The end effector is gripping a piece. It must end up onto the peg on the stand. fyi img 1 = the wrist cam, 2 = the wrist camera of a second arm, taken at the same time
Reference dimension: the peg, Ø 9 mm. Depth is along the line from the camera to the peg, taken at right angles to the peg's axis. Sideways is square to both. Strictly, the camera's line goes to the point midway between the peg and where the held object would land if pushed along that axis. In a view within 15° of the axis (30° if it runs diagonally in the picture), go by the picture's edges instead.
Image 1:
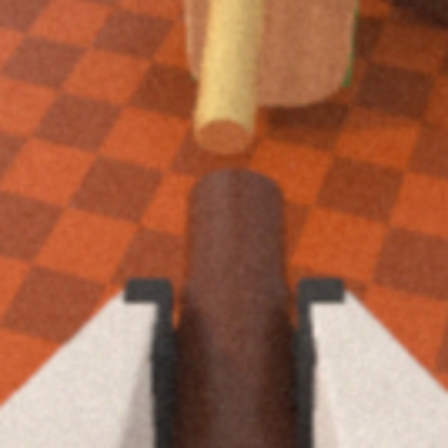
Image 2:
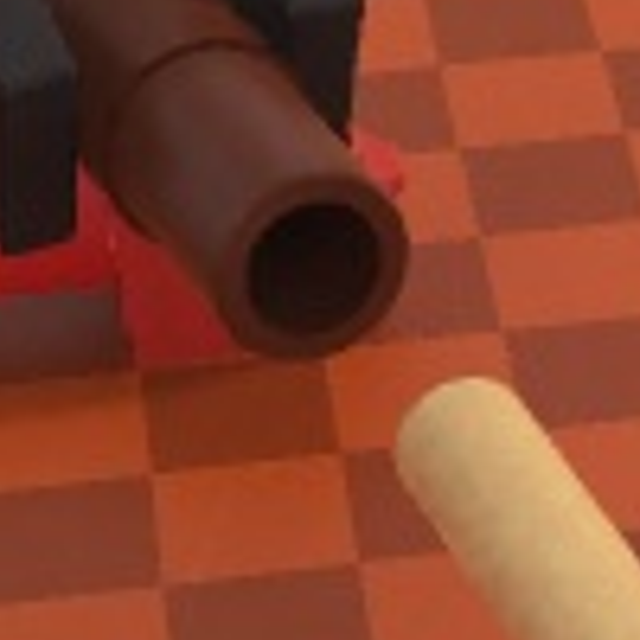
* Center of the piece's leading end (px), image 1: (235, 202)
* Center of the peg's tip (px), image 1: (223, 136)
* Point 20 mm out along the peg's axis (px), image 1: (212, 236)
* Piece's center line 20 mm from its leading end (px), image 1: (235, 319)
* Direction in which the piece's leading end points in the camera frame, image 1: [0.00, -0.81, 0.59]
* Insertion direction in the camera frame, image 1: [0.06, -0.81, 0.59]
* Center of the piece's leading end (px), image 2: (314, 269)
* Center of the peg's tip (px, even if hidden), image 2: (457, 434)
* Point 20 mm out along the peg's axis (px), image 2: (346, 280)
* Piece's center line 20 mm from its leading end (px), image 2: (196, 131)
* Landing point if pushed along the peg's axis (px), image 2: (405, 399)
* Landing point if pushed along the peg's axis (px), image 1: (243, 119)
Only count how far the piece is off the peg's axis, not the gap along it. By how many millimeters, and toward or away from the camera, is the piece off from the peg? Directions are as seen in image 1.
4 mm toward the camera.
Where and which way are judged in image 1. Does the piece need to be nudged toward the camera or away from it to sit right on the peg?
Away from it
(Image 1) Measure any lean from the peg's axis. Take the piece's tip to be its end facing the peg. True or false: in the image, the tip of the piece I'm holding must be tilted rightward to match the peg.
True
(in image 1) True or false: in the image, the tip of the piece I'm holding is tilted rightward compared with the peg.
False
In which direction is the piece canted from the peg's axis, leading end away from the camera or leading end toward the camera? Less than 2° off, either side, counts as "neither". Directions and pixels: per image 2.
neither
